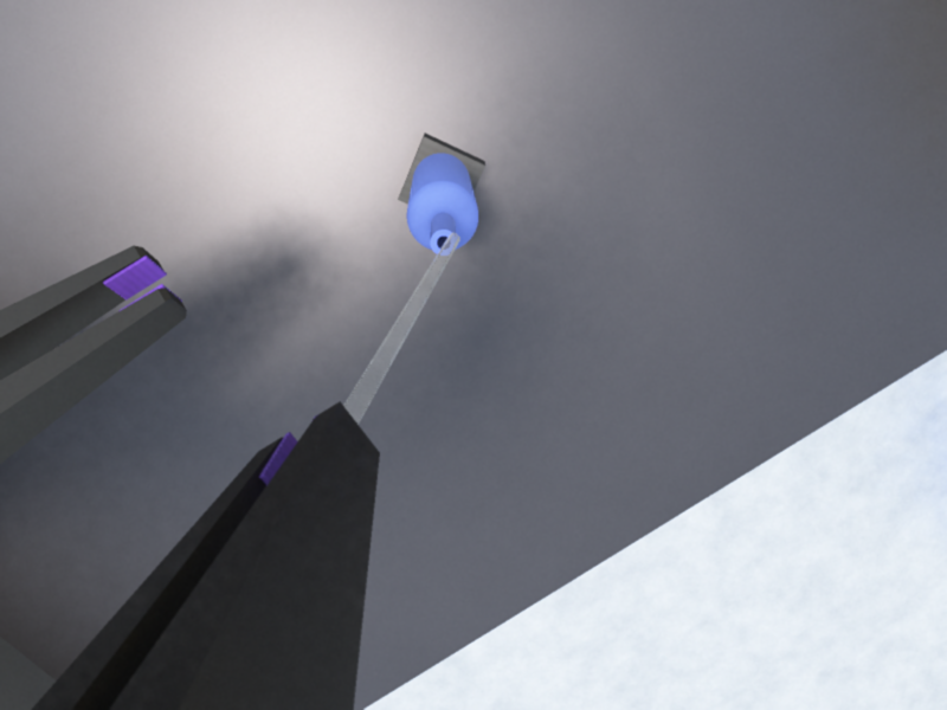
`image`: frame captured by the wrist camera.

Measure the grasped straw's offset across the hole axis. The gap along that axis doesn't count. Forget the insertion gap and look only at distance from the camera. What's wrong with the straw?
Too close to the camera.
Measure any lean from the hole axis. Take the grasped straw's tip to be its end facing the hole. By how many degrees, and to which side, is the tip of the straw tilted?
11° to the right
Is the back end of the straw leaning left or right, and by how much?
Left, 11°
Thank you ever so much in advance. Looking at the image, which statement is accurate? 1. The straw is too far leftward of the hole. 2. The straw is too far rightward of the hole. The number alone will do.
2
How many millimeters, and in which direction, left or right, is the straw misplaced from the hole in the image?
4.4 mm, right
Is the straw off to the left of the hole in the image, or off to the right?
It's off to the right.
